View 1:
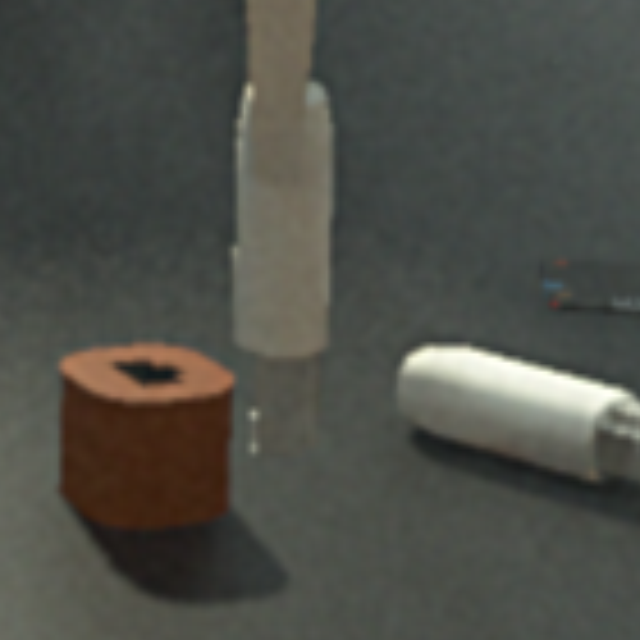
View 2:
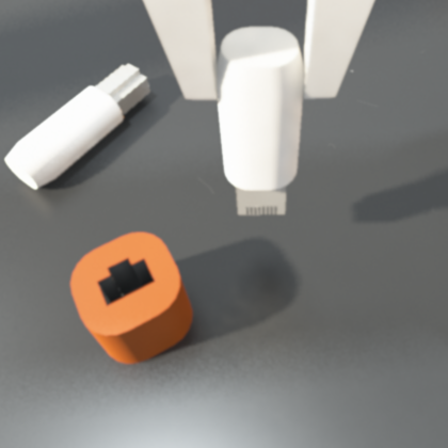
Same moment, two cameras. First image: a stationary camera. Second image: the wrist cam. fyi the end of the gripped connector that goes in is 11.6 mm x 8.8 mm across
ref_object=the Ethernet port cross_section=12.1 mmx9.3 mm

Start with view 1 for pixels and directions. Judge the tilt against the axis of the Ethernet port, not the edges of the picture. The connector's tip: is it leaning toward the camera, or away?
away
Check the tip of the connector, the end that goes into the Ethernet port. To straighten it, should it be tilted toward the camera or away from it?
Toward the camera
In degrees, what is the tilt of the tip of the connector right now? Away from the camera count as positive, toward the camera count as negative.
+2°
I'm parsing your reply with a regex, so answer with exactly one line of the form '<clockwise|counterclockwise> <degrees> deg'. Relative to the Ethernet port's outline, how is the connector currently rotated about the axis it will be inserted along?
clockwise 29 deg
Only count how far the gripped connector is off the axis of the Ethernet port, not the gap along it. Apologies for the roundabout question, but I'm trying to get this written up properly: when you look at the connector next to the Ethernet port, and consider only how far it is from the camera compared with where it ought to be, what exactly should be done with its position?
Move it farther from the camera
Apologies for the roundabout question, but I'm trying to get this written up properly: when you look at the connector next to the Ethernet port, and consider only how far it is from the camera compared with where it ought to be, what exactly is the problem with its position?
It's too close to the camera
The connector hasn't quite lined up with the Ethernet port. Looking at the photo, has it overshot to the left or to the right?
It has overshot to the right.
